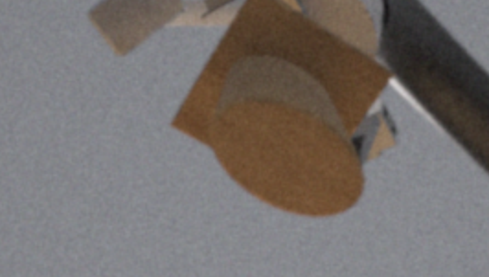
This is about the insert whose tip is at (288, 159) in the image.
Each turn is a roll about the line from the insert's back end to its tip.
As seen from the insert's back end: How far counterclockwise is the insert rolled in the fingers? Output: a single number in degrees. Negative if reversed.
-28.4
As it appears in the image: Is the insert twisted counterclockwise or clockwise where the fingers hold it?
counterclockwise
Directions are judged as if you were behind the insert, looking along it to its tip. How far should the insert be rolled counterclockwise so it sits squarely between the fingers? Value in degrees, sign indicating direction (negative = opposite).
+28.4
